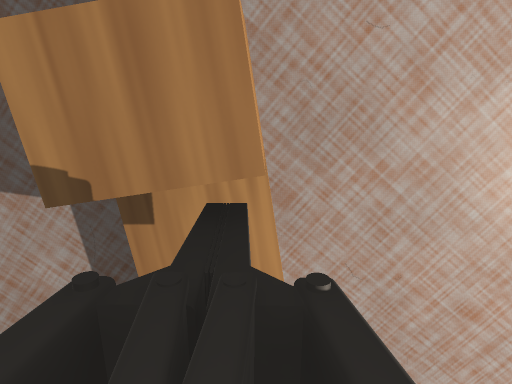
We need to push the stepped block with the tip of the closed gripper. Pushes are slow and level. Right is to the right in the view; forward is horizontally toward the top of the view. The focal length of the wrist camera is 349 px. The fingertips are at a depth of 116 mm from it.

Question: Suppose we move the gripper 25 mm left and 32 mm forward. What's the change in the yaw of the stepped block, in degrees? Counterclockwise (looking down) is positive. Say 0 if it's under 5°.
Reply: 0

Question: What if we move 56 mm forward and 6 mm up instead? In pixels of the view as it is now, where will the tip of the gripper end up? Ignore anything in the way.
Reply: (220, 50)

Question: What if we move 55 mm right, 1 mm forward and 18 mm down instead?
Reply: (377, 211)

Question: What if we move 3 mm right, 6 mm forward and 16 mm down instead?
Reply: (238, 202)

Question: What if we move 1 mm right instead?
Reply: (229, 233)
